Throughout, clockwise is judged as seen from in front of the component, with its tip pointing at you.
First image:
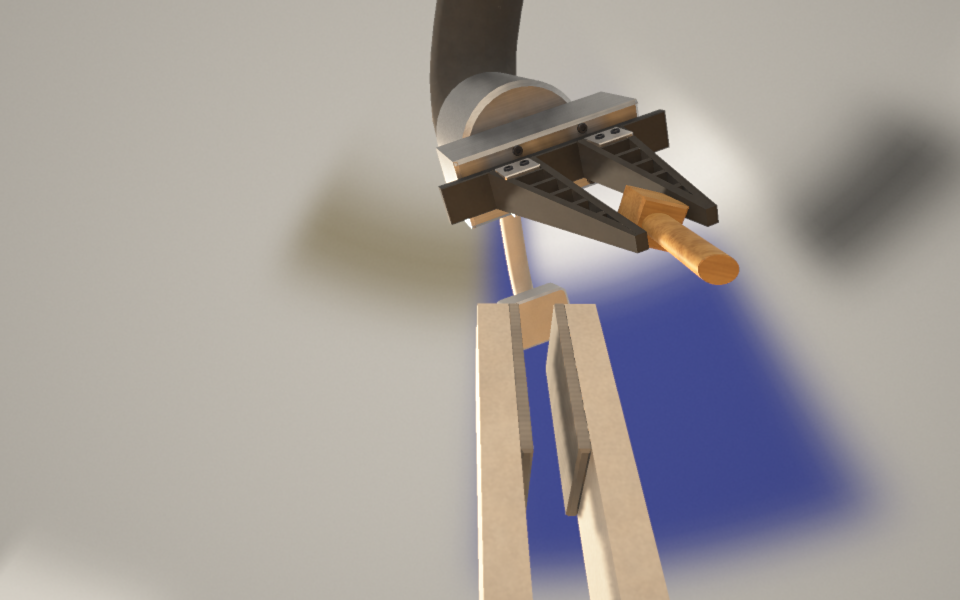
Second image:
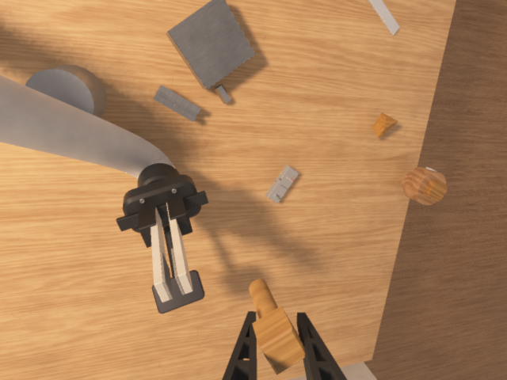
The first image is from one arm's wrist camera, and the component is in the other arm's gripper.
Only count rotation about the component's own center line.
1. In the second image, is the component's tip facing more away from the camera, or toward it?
Away
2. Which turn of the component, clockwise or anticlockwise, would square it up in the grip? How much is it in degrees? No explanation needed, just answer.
Anticlockwise, 30°
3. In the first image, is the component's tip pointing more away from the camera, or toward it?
Toward
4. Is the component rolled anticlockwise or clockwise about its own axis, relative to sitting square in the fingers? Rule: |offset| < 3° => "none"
Clockwise
